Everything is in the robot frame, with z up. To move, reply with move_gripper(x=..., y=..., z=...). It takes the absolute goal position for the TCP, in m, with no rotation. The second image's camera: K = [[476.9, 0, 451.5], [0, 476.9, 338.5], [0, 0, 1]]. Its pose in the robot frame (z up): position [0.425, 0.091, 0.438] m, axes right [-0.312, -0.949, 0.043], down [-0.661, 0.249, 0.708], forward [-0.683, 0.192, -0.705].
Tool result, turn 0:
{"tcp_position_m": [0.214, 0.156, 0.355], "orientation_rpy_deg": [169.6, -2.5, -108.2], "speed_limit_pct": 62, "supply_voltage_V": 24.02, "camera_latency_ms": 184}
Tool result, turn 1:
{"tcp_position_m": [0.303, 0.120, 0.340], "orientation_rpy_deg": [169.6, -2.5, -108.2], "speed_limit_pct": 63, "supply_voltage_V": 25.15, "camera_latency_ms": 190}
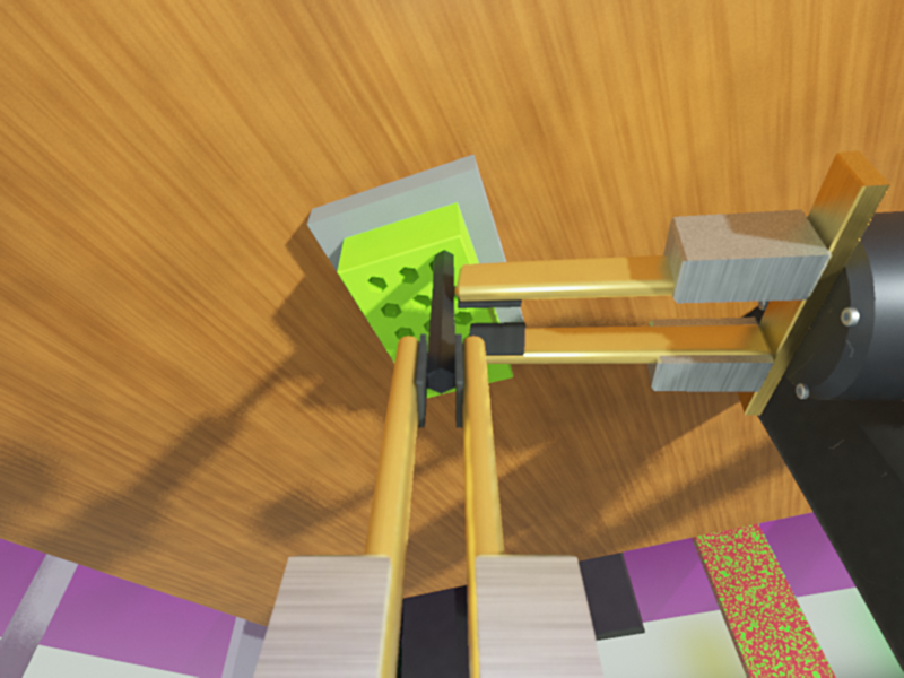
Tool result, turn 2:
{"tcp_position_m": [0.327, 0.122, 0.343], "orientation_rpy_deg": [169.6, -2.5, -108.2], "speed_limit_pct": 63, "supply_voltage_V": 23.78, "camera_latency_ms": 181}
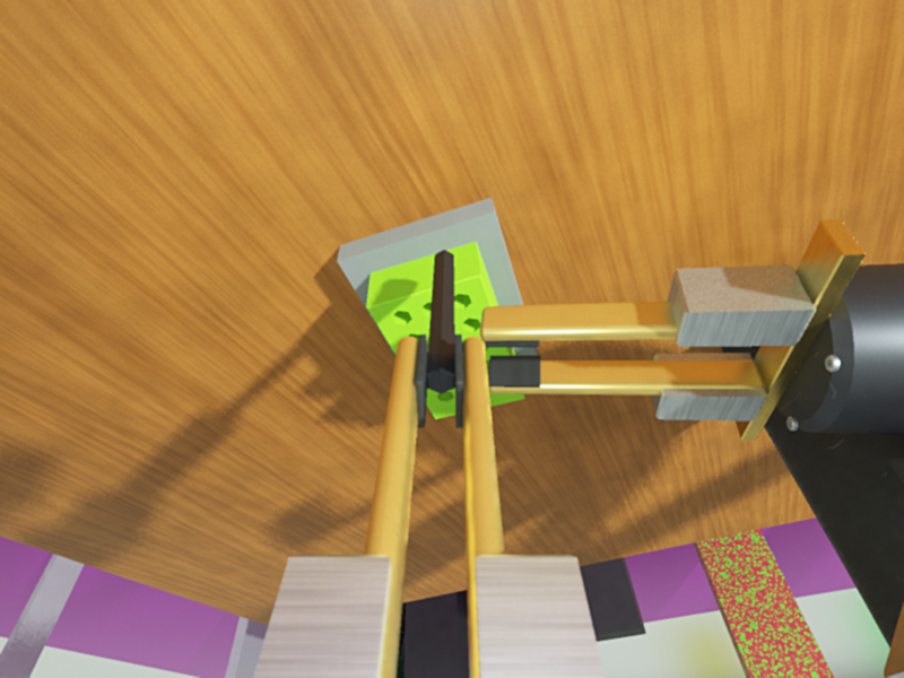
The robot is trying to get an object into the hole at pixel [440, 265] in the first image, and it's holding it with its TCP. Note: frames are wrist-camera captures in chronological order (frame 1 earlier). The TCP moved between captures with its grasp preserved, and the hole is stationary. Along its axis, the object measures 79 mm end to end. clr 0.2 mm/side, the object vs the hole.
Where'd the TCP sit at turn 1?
[0.303, 0.120, 0.340]
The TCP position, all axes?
[0.327, 0.122, 0.343]
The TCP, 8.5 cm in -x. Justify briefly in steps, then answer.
Now at [0.327, 0.122, 0.343]
Move by [-0.085, 0.000, 0.000]
x: 0.327 - 0.085 = 0.242
y: 0.122 + 0.000 = 0.122
z: 0.343 + 0.000 = 0.343
So: move_gripper(x=0.242, y=0.122, z=0.343)
